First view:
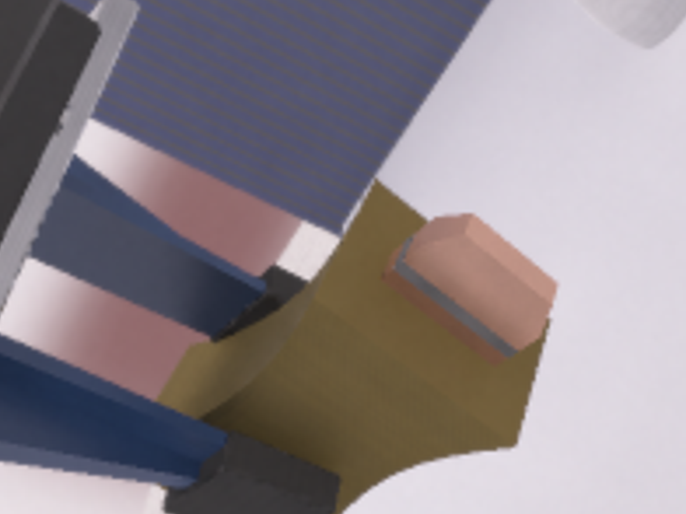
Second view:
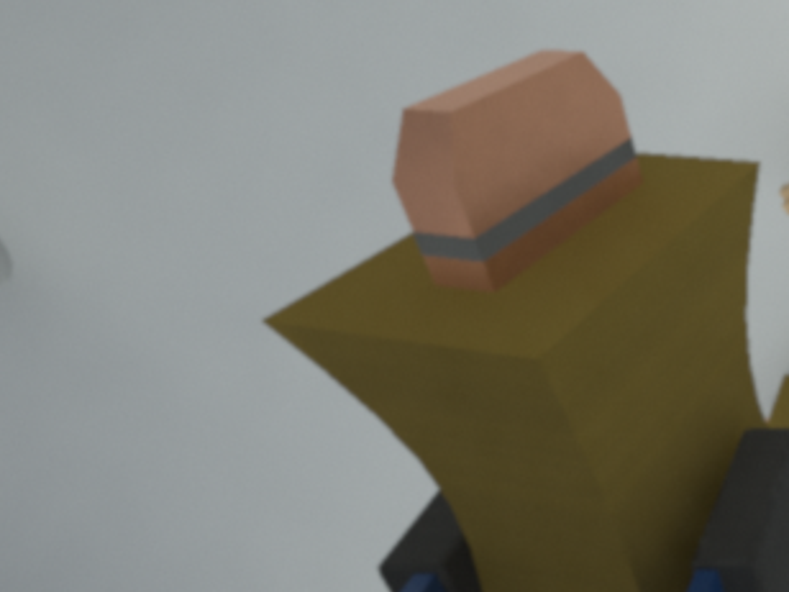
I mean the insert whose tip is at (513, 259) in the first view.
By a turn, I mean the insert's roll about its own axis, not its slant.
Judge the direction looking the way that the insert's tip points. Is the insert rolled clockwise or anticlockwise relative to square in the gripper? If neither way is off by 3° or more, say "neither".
anticlockwise
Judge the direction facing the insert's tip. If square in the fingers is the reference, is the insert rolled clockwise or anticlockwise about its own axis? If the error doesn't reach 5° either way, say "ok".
clockwise
